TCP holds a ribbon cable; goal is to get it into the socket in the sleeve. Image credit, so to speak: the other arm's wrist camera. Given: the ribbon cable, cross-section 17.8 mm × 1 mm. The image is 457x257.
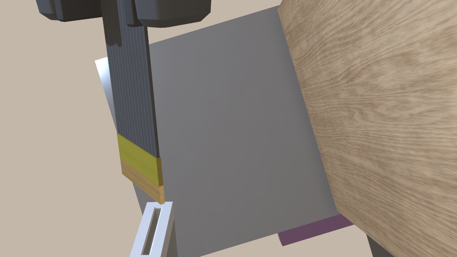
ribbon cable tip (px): [142, 187]
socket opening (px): [152, 228]
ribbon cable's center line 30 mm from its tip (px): [125, 46]
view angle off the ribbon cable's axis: 62 degrees
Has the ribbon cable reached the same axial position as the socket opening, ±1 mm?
no
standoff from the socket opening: 14 mm
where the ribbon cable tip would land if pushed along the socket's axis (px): [148, 242]
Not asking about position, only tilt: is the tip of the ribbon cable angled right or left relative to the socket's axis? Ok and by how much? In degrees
0 degrees
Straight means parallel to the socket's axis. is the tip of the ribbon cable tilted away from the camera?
no
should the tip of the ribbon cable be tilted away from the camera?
yes
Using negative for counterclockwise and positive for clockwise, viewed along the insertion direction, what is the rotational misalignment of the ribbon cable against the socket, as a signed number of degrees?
-38°
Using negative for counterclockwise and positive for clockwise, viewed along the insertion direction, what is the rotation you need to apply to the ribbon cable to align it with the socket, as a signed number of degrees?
+38°
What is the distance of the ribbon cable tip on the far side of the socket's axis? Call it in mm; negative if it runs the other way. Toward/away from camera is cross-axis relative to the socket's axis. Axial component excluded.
-5
